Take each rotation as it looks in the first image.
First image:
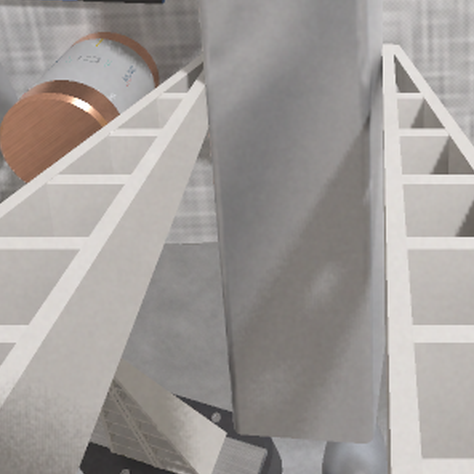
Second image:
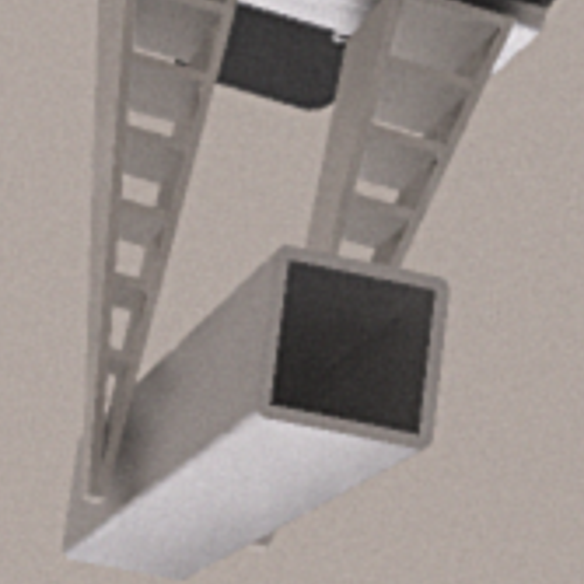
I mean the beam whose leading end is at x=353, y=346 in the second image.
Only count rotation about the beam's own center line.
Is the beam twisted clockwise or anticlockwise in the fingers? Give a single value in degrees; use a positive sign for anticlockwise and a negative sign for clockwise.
-5

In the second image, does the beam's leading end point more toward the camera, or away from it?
Toward
